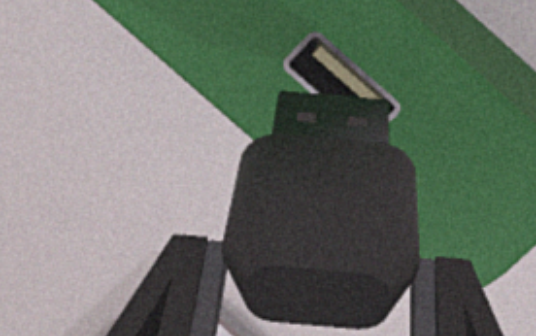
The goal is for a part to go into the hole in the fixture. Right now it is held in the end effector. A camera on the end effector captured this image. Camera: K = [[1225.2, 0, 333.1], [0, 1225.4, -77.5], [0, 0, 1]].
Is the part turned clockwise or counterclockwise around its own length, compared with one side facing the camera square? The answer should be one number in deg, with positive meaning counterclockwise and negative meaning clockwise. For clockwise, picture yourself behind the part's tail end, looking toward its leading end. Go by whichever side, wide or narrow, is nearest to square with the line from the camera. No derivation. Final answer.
0

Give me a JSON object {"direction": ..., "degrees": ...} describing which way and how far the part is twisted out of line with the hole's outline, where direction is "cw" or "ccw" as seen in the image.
{"direction": "ccw", "degrees": 37}

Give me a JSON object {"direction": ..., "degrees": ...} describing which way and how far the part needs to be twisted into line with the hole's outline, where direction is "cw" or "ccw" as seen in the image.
{"direction": "cw", "degrees": 37}

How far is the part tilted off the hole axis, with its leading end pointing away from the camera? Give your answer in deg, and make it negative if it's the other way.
-3

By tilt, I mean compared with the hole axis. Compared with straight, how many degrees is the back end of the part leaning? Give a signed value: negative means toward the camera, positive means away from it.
+3°
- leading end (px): x=332, y=112
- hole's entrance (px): x=341, y=85
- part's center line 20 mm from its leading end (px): x=323, y=215
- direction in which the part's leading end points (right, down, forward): [0.04, -0.34, 0.94]
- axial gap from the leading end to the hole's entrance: 7.5 mm
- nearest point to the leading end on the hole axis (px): x=333, y=111
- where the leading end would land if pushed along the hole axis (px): x=341, y=86
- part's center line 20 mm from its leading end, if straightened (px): x=304, y=197
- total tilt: 7°
